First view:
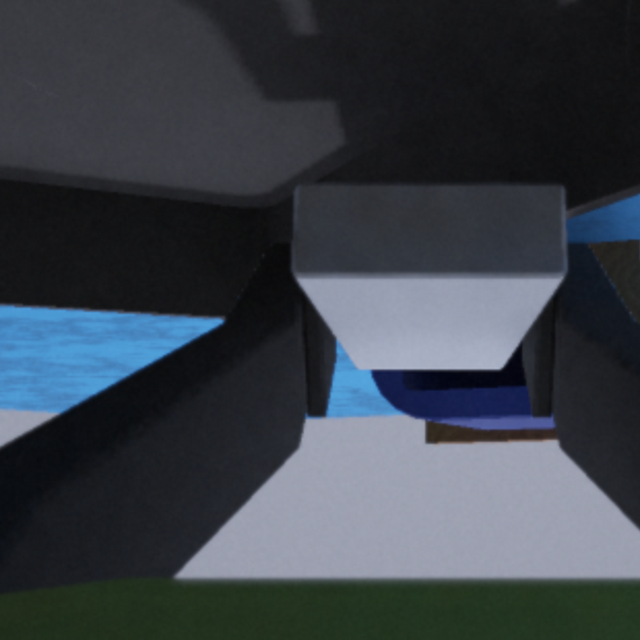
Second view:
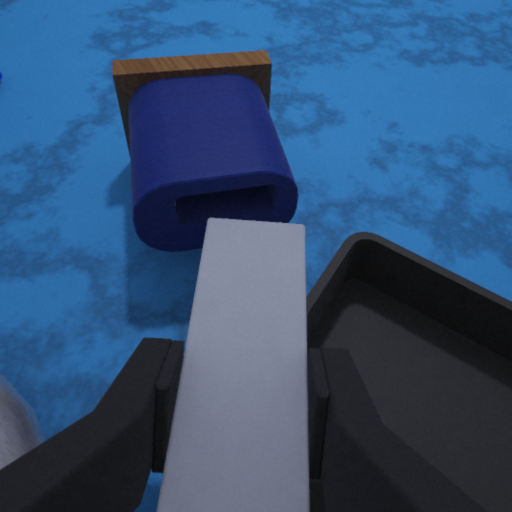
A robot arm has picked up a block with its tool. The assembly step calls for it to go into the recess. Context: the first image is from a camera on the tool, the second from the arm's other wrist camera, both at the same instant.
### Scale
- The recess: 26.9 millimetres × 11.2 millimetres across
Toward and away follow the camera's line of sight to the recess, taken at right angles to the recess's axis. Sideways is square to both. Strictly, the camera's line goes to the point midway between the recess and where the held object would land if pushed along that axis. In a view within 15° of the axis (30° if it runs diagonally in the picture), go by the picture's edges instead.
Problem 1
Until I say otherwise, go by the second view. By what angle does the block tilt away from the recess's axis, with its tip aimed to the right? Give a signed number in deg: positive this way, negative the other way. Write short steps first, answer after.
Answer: Tip at [256, 231]
50 mm back along its center line: [239, 446]
If it were straight, that would be at [311, 438]
The difference has a component of 72.3 px to the left
At about 5.49 px/mm, that's 72.3 / 5.49 = 13.2 mm
Its rear end leans asin(13.2 / 50) = 15° that way, so its tip points to the right
Final answer: 15
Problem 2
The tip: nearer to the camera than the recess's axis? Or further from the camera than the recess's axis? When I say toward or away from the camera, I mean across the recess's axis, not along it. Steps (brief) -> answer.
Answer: The second view: tip at [256, 231], recess at [227, 204]
The first view: tip at [429, 342], recess at [476, 355]
Let g be the gap along the axis, d the offset away from the second view's camera, and s the offset to the right in the second view
s ≈ 5.5 mm
In the second view it looks 8.3 mm out along the axis: 0.75 g + 0.66 d - 0.02 s = 8.3
In the first view it looks 1.2 mm across the axis (down is positive): -0.81 d + 0.59 s = 1.2
Solving: g = 9.0 mm, d = 2.5 mm
Final answer: further
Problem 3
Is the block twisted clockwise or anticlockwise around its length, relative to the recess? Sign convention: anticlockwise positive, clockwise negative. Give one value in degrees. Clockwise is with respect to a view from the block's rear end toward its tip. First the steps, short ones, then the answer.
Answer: Across its tip, its midline runs from [208, 227] to [303, 234]
Matched to the recess, that would run from [208, 228] to [303, 233]
So it's rolled about 1° clockwise
Final answer: -1
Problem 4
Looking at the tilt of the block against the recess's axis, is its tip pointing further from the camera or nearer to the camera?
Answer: further
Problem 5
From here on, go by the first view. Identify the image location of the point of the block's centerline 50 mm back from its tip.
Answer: [429, 289]
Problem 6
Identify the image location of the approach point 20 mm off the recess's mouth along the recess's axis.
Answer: [447, 342]
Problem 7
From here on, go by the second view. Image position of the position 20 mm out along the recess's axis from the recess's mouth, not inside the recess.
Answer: [241, 266]
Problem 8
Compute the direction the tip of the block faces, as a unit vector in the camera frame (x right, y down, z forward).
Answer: [0.01, -0.70, 0.72]
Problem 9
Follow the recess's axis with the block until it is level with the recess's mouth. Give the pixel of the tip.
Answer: [249, 205]
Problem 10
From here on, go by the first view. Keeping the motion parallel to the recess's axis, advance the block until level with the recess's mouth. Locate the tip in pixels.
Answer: [443, 348]
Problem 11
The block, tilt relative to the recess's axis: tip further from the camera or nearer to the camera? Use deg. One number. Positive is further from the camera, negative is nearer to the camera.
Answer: 14
